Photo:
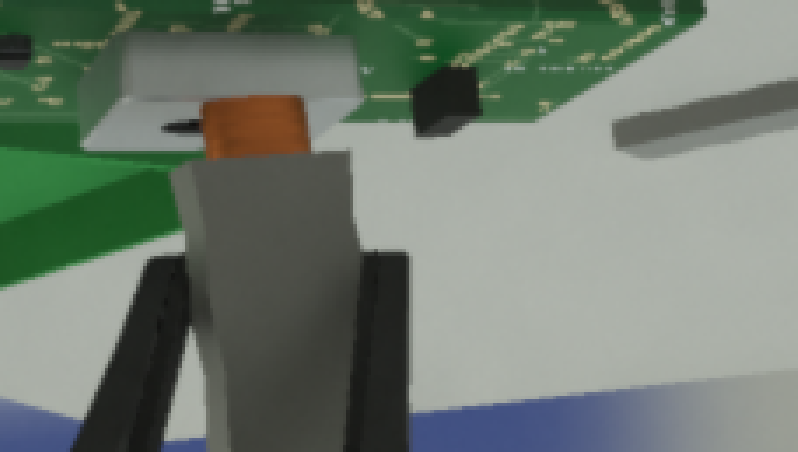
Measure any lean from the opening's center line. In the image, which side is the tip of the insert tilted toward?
Left
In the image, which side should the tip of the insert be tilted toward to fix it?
Right
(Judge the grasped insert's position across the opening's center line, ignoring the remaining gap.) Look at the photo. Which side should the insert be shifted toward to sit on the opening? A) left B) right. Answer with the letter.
A
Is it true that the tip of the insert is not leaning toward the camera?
No
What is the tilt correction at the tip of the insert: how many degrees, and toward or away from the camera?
4° away from the camera
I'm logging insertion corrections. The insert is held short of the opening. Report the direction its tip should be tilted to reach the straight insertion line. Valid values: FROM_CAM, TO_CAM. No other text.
FROM_CAM
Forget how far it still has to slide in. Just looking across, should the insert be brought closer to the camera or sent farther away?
farther away
